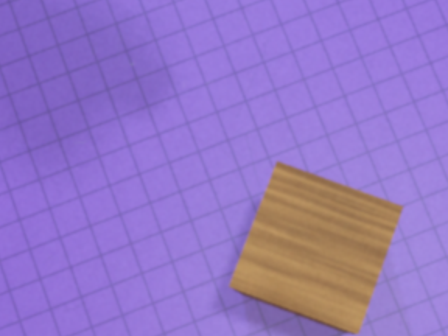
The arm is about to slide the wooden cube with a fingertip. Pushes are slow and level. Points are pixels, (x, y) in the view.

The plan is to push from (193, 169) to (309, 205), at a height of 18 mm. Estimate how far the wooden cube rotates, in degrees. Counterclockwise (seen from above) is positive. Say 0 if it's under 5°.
-26
